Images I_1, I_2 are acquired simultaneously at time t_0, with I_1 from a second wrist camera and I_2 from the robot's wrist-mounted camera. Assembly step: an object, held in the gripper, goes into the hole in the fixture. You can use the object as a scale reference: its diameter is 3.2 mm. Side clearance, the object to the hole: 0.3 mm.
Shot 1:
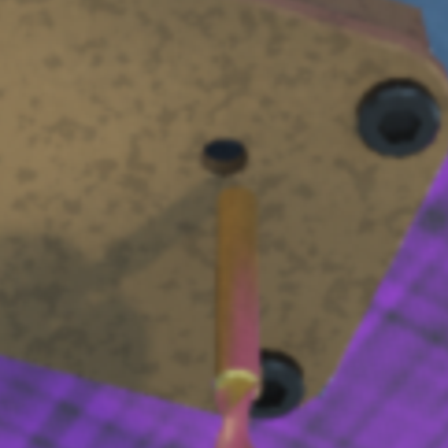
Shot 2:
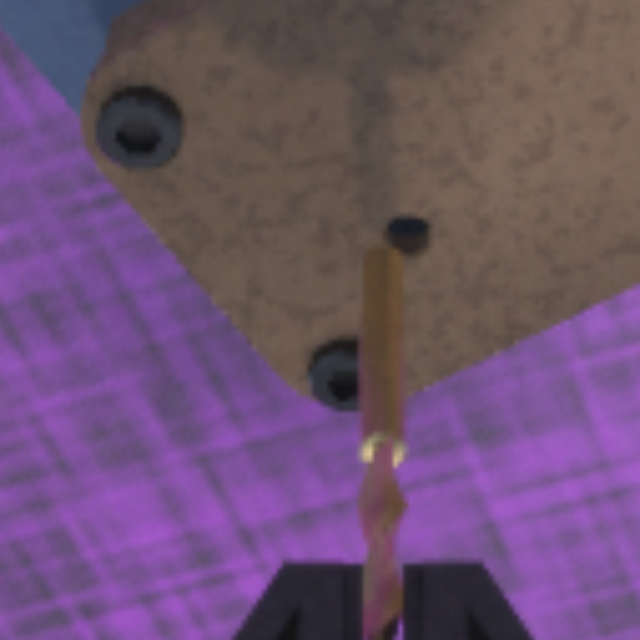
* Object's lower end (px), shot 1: (237, 200)
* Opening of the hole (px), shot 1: (224, 159)
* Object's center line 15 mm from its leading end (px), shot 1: (237, 325)
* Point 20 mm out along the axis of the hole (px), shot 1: (229, 319)
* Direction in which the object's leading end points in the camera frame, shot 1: [0.00, -0.49, 0.87]
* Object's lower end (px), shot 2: (383, 260)
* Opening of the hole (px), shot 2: (407, 236)
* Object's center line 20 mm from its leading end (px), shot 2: (383, 437)
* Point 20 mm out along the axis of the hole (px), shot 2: (410, 414)
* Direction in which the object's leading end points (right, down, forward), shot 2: [0.00, -0.49, 0.87]
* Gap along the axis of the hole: 3 mm
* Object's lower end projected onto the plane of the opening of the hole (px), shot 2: (383, 234)
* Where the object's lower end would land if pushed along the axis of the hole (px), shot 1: (236, 177)
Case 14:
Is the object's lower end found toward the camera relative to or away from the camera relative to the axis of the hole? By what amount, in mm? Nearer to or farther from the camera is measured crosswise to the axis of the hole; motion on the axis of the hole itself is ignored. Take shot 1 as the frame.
2 mm away
